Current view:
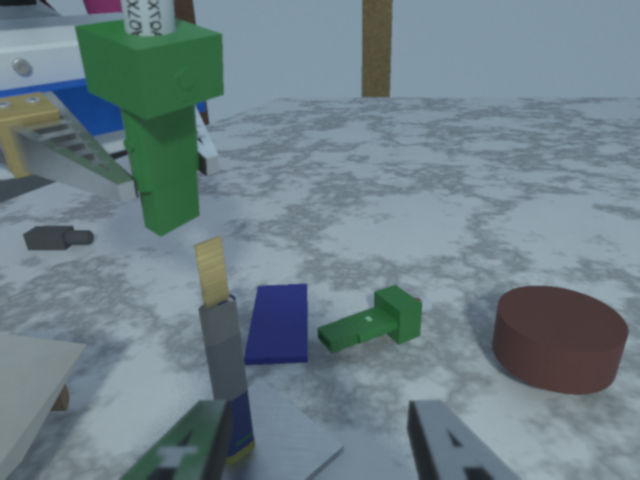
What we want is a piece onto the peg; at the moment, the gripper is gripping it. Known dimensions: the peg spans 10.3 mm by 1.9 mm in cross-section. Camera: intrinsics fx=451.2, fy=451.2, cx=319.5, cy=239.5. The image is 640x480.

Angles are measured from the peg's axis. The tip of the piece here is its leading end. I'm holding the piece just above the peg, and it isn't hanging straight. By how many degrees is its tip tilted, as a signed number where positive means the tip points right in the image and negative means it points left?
-3°

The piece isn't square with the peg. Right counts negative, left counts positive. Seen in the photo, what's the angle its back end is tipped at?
-3°

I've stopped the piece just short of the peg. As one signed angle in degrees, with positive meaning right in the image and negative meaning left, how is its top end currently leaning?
3°

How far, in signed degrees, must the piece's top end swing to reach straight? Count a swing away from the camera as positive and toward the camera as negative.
+15°

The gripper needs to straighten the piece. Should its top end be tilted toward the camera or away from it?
away

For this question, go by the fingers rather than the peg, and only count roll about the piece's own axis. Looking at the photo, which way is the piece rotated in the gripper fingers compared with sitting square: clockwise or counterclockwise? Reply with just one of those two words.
counterclockwise

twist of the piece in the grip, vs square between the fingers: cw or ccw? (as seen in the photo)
ccw

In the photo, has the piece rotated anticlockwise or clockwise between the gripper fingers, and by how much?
It has rotated 11° anticlockwise between the fingers.

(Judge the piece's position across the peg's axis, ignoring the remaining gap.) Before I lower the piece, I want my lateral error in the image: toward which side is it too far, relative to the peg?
The left.

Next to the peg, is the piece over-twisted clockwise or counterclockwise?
counterclockwise

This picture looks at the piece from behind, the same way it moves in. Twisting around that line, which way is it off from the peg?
Counterclockwise.
